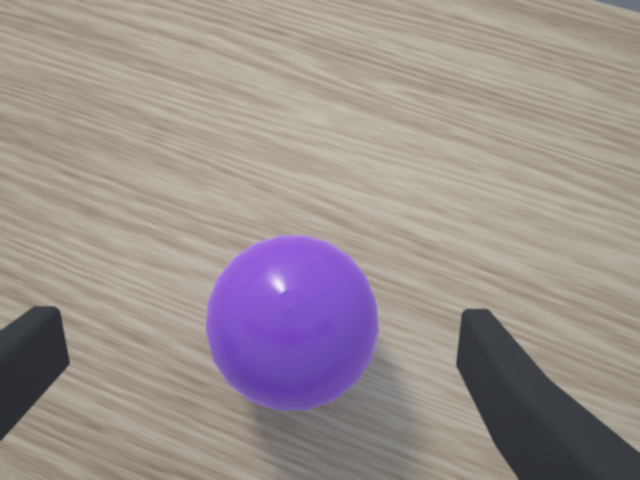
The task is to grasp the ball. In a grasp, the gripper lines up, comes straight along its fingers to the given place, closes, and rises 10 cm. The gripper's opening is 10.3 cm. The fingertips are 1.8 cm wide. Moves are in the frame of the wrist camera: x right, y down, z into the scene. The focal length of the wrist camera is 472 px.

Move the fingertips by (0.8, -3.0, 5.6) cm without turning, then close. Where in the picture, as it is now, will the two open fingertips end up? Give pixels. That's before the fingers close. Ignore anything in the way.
(165, 227) and (436, 229)

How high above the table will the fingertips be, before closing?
5.2 cm

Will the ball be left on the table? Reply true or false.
true
